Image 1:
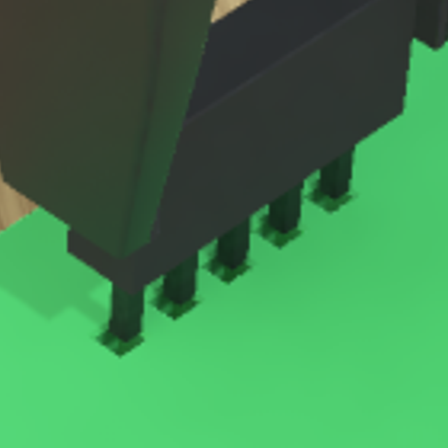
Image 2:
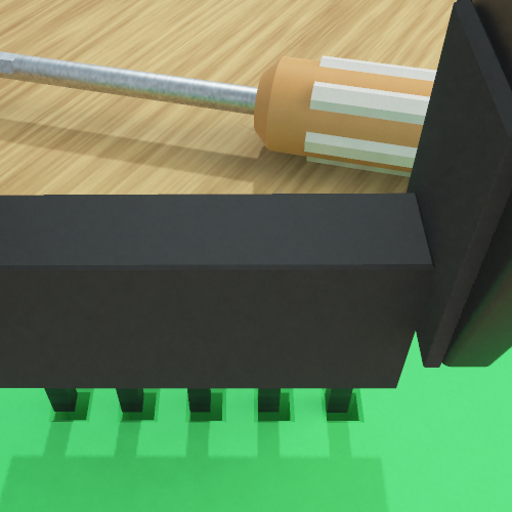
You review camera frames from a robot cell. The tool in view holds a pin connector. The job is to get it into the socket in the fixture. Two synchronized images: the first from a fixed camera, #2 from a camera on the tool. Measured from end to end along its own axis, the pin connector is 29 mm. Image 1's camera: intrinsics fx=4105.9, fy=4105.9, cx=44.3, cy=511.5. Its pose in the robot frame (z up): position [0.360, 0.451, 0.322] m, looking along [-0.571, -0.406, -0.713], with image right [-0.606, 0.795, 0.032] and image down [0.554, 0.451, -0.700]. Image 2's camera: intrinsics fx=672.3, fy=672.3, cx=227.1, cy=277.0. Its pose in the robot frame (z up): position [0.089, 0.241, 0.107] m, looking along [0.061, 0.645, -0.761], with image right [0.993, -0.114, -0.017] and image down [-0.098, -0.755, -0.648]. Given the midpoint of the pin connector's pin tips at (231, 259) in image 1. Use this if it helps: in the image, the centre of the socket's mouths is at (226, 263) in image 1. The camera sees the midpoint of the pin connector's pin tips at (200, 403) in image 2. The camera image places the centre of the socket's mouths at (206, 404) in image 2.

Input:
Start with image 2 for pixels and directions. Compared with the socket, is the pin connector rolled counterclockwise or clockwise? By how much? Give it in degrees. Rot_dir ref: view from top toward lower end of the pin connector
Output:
0 degrees
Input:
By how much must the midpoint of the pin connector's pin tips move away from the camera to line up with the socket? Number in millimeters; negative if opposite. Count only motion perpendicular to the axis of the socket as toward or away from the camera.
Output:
0
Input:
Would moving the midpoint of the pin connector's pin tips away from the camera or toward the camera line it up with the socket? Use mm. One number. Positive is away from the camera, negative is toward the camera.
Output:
0
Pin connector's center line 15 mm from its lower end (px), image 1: (241, 149)
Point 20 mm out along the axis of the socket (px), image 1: (239, 115)
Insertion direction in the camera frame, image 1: [-0.03, 0.70, 0.71]
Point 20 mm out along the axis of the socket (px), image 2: (197, 299)
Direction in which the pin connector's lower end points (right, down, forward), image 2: [0.02, 0.65, 0.76]
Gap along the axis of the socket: 0 mm
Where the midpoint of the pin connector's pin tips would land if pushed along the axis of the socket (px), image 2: (200, 403)
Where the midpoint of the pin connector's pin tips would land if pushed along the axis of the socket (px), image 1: (231, 260)
